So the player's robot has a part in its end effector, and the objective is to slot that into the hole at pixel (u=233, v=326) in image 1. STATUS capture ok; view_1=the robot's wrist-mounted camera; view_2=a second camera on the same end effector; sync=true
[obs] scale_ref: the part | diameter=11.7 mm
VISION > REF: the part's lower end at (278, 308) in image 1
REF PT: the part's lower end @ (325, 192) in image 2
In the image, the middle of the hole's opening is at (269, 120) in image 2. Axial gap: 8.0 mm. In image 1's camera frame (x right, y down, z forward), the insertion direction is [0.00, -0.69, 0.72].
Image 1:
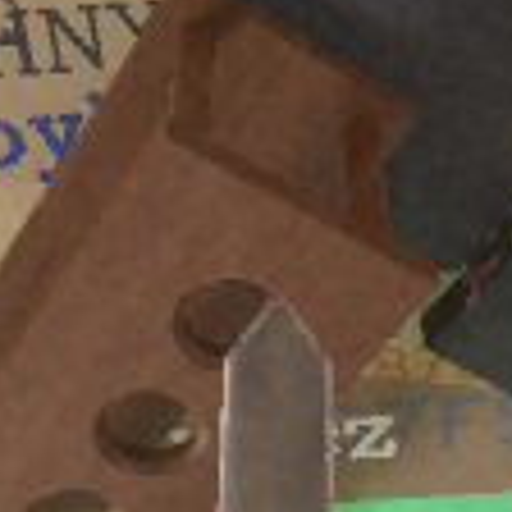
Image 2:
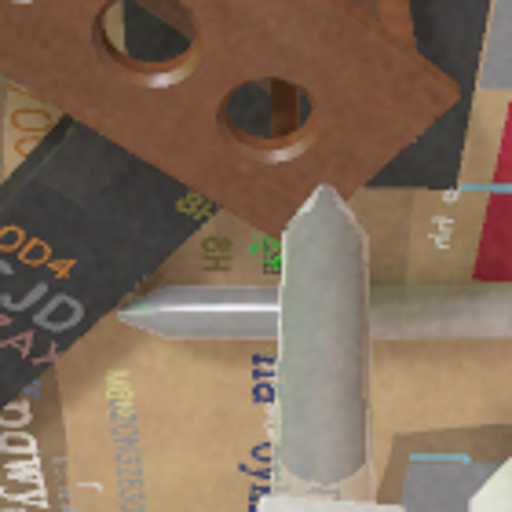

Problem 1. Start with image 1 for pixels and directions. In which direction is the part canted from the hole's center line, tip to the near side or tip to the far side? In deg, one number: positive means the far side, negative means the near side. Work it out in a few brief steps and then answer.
If it were straight, the part would be seen about 37° from end-on
It's seen about 39° from end-on
Its back end leans 39 - 37 = 2° to the far side, so its tip points to the near side
Answer: -2

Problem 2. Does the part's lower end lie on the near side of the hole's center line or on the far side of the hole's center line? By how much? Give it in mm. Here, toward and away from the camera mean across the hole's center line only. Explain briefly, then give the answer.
Image 1: tip at (278, 308), hole at (233, 326)
Image 2: tip at (325, 192), hole at (269, 120)
Let g be the gap along the axis, d the offset away from image 1's camera, and s the offset to the right in image 1
s ≈ 5.4 mm
In image 1 it looks -2.3 mm out along the axis: 0.61 g + 0.79 d - 0.02 s = -2.3
In image 2 it looks 8.1 mm across the axis (right is positive): -0.99 d - 0.13 s = 8.1
Solving: g = 7.9 mm, d = -8.9 mm
Answer: 8.9 mm to the near side
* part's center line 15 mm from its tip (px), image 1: (277, 397)
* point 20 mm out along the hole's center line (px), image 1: (229, 435)
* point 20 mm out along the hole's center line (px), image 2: (268, 213)
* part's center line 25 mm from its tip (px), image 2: (324, 316)
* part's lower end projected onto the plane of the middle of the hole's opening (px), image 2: (324, 157)
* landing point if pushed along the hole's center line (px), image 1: (278, 267)

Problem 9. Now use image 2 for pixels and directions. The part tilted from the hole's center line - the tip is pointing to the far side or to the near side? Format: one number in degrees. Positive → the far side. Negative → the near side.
1
